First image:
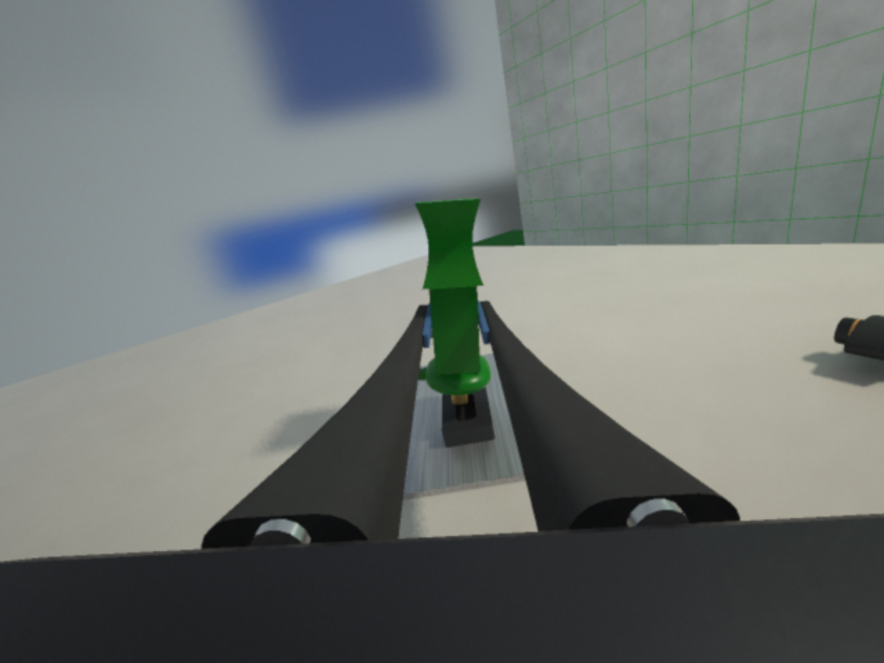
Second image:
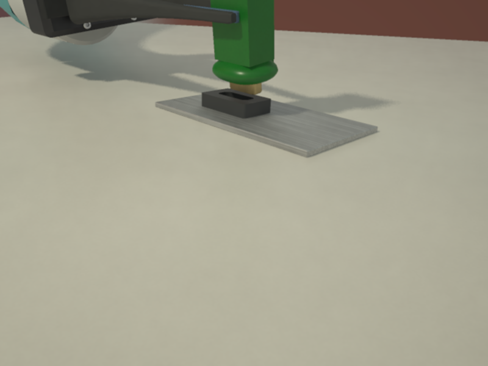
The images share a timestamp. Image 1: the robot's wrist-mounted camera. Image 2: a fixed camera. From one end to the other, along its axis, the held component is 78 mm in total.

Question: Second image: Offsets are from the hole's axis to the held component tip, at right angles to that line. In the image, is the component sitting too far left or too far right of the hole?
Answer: Right
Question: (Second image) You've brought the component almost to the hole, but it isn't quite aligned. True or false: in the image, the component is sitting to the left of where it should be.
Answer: False
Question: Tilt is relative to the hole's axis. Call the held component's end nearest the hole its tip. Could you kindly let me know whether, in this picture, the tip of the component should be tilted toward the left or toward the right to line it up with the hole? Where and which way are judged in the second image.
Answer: The tip should be tilted toward the left.
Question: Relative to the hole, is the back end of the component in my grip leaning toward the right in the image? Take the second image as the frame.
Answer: No
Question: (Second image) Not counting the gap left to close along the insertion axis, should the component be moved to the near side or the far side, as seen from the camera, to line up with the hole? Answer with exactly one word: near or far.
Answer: far
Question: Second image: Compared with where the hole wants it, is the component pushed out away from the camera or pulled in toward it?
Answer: Pulled in
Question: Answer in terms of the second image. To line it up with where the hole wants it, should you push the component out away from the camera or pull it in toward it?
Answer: Push out
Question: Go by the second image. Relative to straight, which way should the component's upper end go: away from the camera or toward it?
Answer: Its upper end should go away from the camera.
